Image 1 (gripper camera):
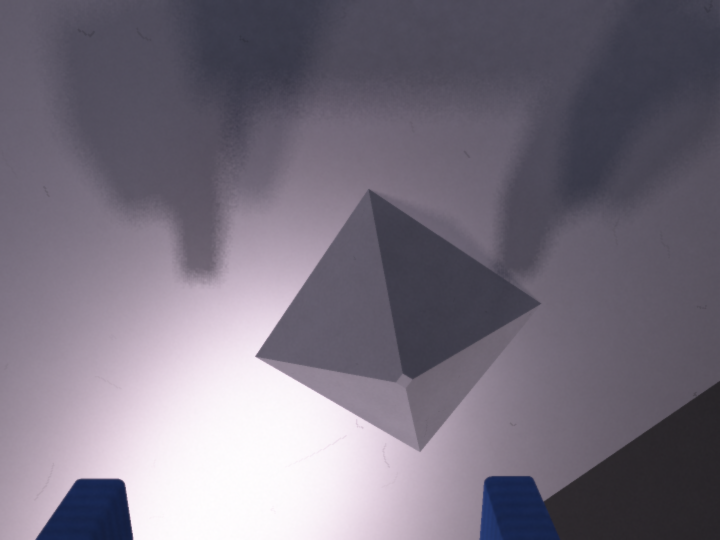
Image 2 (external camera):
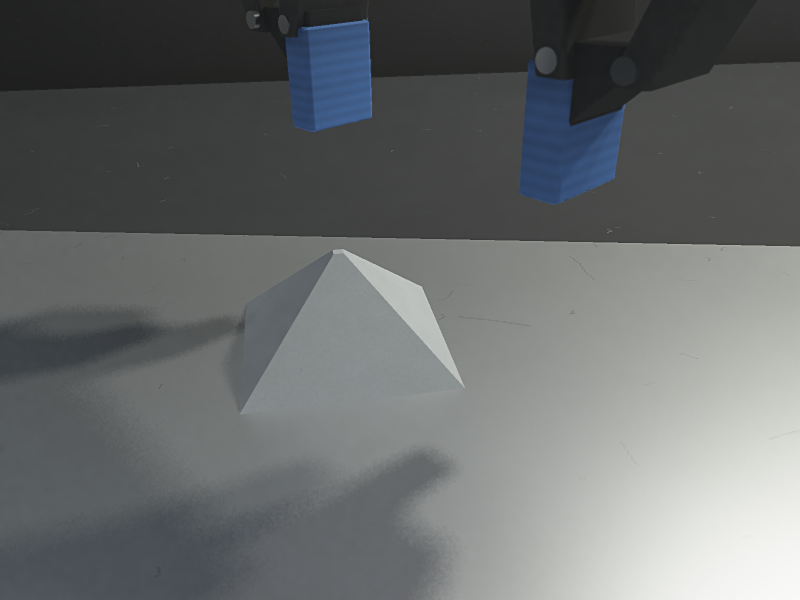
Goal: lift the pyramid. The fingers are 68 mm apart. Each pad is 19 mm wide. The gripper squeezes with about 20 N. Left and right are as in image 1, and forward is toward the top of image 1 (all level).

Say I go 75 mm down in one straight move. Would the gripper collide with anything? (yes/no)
yes
